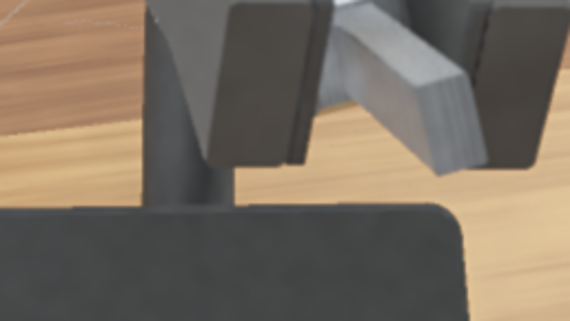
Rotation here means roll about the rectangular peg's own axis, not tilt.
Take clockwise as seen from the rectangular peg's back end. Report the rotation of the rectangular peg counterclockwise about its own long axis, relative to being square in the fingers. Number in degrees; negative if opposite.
-16.4
